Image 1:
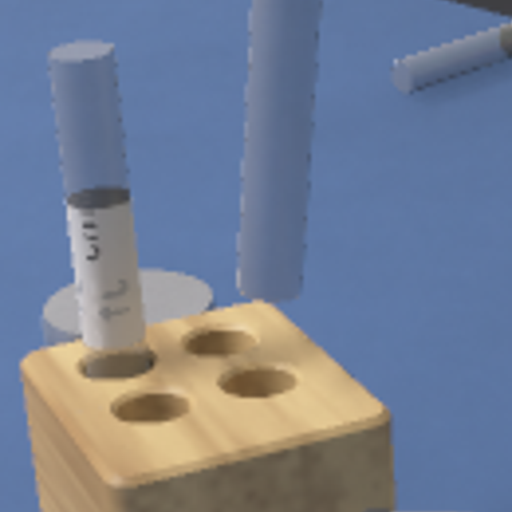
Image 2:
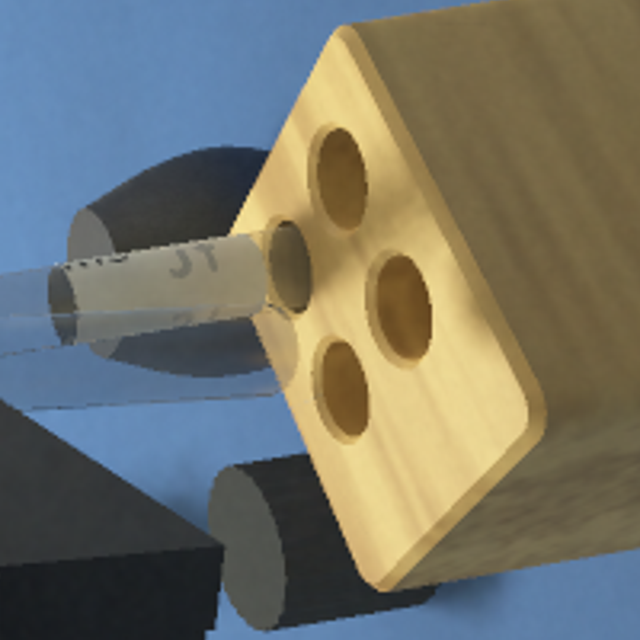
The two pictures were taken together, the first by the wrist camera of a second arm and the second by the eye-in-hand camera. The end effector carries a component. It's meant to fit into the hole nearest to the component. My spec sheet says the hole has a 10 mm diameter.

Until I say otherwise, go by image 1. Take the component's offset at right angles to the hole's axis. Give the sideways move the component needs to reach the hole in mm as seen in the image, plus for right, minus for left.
-2.2 mm
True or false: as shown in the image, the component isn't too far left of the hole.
True
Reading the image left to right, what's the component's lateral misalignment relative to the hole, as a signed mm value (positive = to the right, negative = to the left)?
+2.2 mm
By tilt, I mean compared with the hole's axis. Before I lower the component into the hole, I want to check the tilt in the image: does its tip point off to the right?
No
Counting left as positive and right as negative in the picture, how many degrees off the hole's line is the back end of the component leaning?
-8°
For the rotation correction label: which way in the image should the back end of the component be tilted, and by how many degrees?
Left, 8°
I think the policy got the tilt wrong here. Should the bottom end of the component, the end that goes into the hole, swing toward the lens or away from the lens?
away
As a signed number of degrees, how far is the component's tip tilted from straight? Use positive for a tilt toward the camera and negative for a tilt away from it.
+5°
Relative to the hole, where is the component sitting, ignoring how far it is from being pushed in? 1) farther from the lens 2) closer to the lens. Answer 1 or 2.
2
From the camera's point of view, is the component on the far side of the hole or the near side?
The near side
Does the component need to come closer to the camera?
No.
